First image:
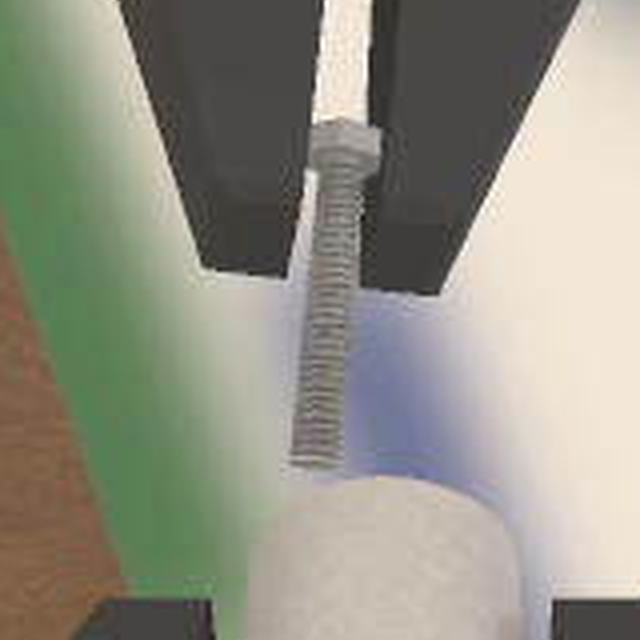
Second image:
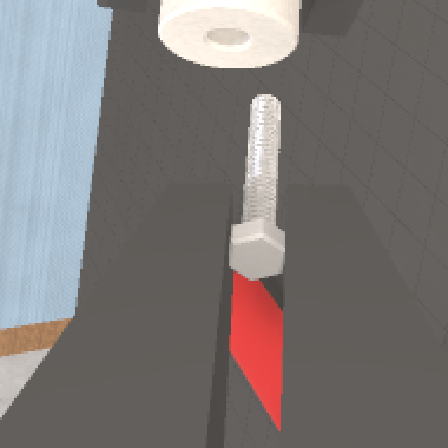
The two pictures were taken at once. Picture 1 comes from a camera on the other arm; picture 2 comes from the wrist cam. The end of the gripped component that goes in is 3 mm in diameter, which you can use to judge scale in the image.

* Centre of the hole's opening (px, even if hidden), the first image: (385, 563)
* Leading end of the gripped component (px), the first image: (313, 465)
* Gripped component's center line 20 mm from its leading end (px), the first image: (344, 147)
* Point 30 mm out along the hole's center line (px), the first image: (396, 217)
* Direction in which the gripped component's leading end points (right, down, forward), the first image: [-0.07, 0.92, -0.39]
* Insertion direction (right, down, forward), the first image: [0.00, 0.60, -0.80]
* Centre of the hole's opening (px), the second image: (228, 39)
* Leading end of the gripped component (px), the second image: (265, 105)
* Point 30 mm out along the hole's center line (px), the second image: (201, 348)
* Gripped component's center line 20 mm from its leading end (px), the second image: (257, 251)
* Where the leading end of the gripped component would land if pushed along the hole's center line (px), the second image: (269, 43)
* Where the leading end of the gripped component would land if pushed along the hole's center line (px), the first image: (305, 559)
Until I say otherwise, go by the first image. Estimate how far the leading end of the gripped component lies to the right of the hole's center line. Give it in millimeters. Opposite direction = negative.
-4.3
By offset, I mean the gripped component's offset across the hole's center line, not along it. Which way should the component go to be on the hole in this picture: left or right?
right
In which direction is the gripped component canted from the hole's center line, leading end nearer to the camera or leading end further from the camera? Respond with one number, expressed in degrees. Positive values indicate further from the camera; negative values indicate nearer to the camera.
30
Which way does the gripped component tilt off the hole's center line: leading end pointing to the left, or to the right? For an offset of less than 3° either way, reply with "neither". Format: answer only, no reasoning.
neither
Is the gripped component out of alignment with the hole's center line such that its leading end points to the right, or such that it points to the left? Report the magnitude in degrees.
Left, 2°
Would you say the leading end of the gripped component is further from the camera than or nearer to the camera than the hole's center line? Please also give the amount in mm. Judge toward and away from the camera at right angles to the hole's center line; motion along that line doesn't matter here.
Nearer, 0.1 mm
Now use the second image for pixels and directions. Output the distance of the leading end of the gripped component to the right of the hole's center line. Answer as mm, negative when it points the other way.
4.3
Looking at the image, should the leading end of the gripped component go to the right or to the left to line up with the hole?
Left
